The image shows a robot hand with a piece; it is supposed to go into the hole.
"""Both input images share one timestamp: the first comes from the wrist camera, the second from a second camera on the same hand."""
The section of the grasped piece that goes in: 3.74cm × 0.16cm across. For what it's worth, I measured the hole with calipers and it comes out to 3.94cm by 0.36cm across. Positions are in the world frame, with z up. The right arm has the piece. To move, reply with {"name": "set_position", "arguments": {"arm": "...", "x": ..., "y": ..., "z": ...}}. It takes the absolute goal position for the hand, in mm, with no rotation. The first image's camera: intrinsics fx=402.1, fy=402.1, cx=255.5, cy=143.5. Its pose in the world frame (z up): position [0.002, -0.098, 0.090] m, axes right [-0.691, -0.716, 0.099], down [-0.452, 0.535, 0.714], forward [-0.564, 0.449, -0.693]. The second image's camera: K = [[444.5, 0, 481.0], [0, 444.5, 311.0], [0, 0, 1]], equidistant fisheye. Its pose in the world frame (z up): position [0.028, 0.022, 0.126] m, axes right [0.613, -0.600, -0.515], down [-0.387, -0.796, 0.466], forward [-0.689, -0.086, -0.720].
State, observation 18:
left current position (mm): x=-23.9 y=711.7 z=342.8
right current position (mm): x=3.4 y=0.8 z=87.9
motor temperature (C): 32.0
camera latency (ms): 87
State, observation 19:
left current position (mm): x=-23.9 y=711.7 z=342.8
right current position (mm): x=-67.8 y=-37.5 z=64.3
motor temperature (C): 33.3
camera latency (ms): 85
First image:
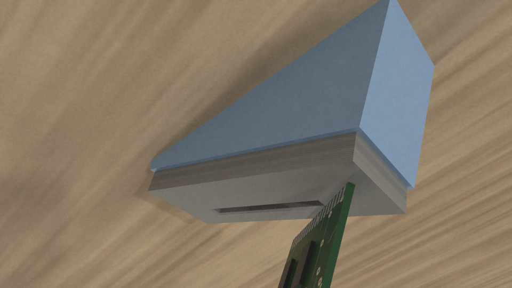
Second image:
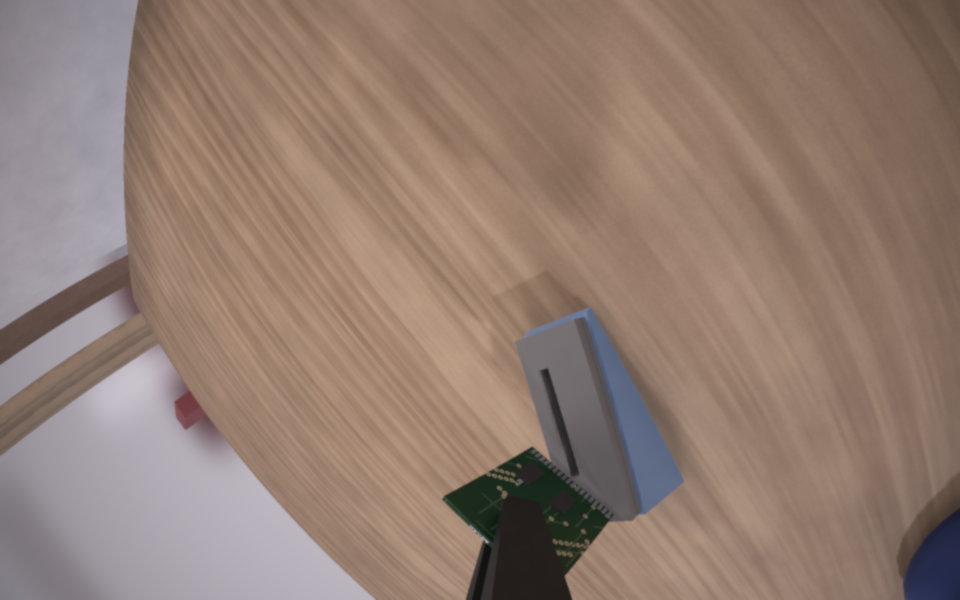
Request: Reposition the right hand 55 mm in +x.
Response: {"name": "set_position", "arguments": {"arm": "right", "x": -12.8, "y": -37.5, "z": 64.3}}

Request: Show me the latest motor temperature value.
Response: 33.3 C

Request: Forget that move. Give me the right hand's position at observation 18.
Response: x=3.4 y=0.8 z=87.9

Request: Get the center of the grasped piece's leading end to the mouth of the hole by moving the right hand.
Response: {"name": "set_position", "arguments": {"arm": "right", "x": -66.9, "y": -20.3, "z": 53.0}}
